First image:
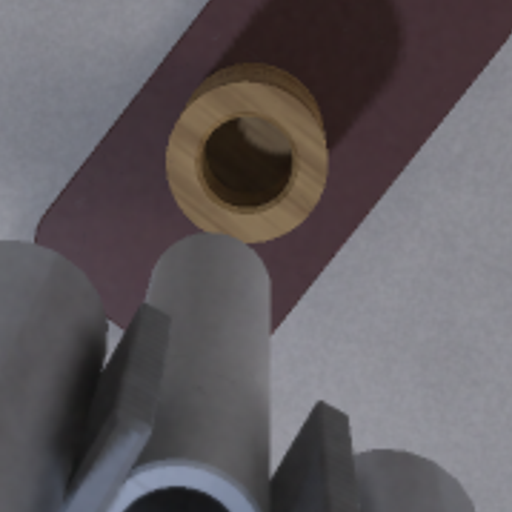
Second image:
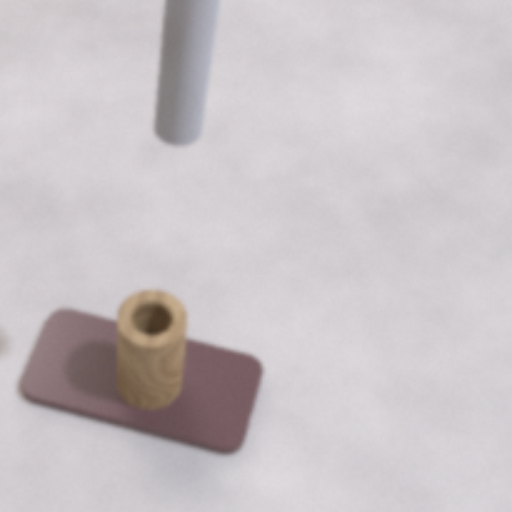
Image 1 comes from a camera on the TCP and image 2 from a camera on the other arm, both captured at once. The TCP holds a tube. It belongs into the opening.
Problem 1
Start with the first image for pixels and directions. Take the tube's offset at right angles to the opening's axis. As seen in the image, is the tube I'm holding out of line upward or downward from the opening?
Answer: downward

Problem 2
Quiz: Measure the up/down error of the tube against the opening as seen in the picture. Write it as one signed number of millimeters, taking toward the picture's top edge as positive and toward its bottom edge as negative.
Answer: -3 mm

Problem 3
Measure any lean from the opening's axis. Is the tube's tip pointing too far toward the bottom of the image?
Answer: No

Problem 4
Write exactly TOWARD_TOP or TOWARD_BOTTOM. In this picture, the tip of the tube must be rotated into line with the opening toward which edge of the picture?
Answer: TOWARD_BOTTOM

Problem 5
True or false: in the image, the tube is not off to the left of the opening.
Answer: False

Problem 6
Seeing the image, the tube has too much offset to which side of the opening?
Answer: The left

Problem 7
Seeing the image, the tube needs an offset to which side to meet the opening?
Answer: The right
